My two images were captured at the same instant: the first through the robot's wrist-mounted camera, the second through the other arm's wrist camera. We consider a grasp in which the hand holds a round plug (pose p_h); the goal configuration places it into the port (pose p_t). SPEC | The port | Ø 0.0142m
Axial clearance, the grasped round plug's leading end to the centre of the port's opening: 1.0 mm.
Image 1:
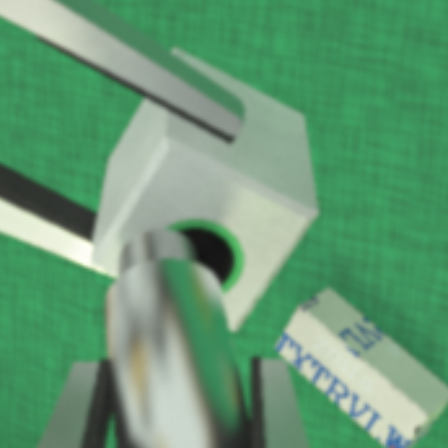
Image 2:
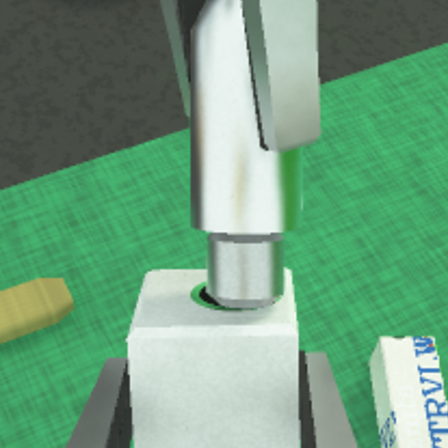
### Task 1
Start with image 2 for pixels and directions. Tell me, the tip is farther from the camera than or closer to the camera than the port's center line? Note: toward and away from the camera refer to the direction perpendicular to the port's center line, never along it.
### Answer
Closer
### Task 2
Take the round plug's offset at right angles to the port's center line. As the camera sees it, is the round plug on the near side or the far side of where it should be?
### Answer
the near side
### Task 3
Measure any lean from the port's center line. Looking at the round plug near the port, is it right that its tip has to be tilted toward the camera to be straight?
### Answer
No
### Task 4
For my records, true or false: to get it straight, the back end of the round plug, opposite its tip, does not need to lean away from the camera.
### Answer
True
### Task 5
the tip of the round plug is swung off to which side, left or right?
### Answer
left
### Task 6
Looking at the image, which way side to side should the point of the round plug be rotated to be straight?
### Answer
Right
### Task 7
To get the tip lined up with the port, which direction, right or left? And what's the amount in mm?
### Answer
1 mm left
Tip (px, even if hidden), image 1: x=156, y=253
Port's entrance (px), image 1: x=196, y=261
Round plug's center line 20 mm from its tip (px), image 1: x=167, y=329
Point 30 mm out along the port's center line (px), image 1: x=191, y=363
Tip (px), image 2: x=245, y=302
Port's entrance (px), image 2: x=237, y=292
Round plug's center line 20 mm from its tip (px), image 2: x=246, y=192
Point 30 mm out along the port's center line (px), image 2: x=232, y=136
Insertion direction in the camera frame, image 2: [0.01, 0.95, 0.30]
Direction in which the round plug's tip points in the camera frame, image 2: [-0.01, 0.99, 0.13]
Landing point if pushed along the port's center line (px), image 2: x=245, y=307
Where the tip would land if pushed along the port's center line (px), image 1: x=156, y=250
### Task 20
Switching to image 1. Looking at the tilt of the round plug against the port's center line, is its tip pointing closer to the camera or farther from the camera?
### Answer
Closer
